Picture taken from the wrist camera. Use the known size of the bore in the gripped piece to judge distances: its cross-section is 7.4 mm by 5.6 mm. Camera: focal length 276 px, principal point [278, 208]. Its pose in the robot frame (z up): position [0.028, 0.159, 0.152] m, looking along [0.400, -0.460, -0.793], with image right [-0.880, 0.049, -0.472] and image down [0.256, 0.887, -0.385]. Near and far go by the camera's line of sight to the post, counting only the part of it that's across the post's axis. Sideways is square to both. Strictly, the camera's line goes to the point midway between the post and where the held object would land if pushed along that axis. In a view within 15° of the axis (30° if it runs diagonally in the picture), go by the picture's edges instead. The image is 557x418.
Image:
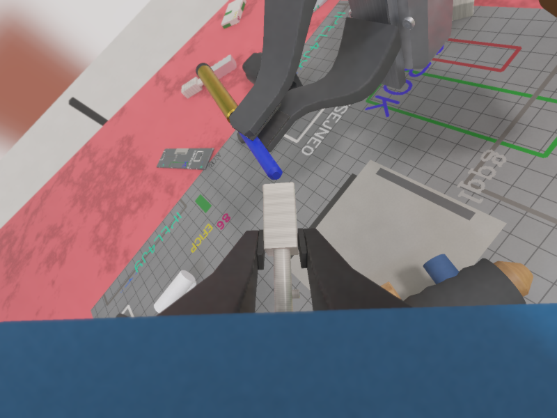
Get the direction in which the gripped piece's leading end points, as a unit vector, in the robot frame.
[-0.07, -0.99, 0.09]

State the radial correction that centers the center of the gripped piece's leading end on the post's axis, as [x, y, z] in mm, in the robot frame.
[-1.7, -0.8, -0.1]

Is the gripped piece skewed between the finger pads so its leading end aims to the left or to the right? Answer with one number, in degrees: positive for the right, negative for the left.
0

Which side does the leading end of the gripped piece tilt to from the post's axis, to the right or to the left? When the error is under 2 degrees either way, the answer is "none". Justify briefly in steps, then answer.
Leading end at [279, 190]
30 mm back along its center line: [283, 281]
If it were straight, that would be at [328, 262]
The difference has a component of 49.7 px to the left
At about 3.43 px/mm, that's 49.7 / 3.43 = 14.5 mm
Its back end leans asin(14.5 / 30) = 29° that way, so its leading end points to the right
So: Right

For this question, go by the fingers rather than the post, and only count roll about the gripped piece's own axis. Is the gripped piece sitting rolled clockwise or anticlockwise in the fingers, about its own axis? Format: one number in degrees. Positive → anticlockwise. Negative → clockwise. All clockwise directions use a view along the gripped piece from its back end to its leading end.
4

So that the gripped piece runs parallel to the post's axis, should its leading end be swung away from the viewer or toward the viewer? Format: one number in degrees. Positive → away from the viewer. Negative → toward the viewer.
7

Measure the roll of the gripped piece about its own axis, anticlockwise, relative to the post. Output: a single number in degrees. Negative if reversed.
-22

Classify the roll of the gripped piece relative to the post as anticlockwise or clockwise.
Clockwise

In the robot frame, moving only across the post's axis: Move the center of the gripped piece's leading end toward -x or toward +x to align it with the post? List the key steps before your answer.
Move to the right ≈ 1.9 mm, along [-0.89, -0.44, -0.13]
Move away from the viewer ≈ -0.2 mm, along [0.14, 0.00, -0.99]
x: 1.9 × -0.89 + -0.2 × 0.14 = -1.7 mm
So: -x

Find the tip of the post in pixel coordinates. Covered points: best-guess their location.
[276, 175]

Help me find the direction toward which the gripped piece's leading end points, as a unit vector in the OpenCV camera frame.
[-0.03, -0.93, 0.35]

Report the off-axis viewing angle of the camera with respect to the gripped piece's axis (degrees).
65 degrees

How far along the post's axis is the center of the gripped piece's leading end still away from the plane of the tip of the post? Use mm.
5.8 mm

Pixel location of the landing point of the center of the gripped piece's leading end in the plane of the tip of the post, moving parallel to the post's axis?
[272, 179]
